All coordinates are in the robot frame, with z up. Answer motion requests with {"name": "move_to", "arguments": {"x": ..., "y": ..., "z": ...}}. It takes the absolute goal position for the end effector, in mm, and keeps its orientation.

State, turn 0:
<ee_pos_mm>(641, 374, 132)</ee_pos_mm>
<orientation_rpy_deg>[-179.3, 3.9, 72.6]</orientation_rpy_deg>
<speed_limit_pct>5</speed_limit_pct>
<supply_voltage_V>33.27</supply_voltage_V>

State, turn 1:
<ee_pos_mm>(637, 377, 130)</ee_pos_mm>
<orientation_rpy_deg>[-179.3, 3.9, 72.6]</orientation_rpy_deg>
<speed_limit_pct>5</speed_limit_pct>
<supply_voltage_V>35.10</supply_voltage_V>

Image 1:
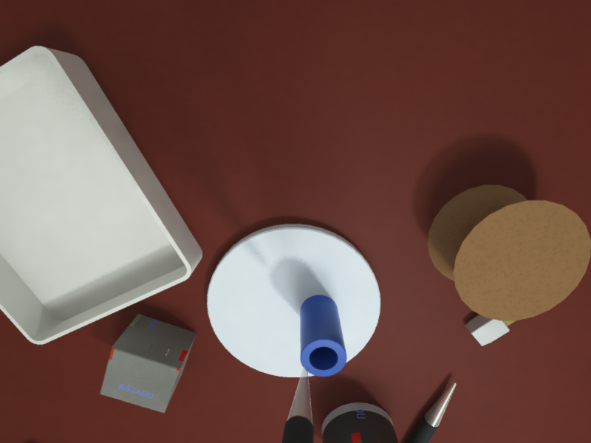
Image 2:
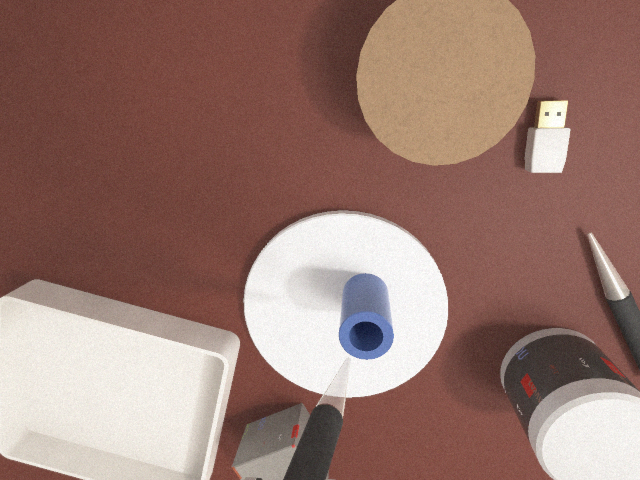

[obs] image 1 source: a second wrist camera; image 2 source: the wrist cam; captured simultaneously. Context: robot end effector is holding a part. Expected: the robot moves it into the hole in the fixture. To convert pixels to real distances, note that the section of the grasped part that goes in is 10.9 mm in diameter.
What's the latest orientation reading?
[-179.3, 3.9, 72.6]
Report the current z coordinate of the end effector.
130
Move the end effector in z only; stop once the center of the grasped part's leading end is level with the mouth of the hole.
{"name": "move_to", "arguments": {"x": 637, "y": 377, "z": 121}}
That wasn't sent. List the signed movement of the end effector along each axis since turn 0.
(-4, 3, -2)
